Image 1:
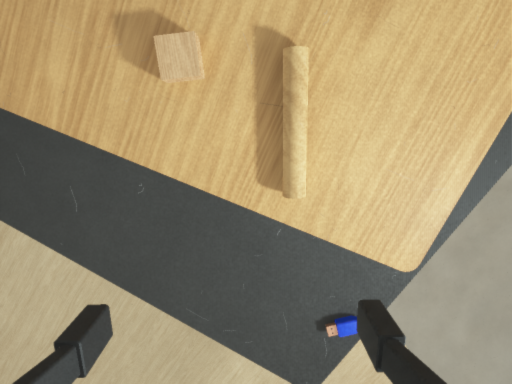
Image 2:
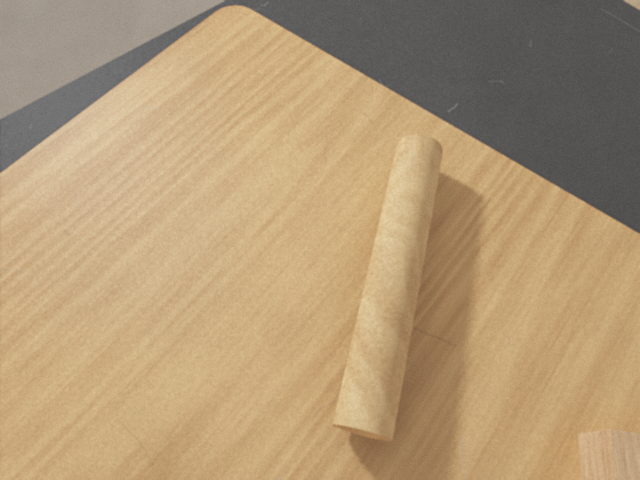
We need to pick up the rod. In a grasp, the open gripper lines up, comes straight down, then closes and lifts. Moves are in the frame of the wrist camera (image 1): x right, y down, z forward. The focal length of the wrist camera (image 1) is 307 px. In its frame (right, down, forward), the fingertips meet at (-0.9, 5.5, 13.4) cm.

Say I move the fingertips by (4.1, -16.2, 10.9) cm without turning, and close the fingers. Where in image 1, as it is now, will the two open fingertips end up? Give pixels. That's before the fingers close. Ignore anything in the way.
(227, 58) and (362, 56)

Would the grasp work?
Yes

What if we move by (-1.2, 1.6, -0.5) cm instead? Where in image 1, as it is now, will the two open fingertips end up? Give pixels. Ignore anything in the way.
(76, 364) and (331, 359)

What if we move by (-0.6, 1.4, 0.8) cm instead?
(105, 342) and (337, 338)

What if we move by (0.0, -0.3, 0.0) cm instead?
(111, 312) and (356, 308)

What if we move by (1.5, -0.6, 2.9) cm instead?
(165, 286) and (367, 283)

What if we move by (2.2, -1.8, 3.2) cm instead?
(180, 262) and (378, 259)

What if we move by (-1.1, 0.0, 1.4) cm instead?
(101, 308) and (323, 304)

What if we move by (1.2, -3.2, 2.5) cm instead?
(158, 238) and (364, 235)

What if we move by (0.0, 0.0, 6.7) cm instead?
(159, 277) and (323, 274)
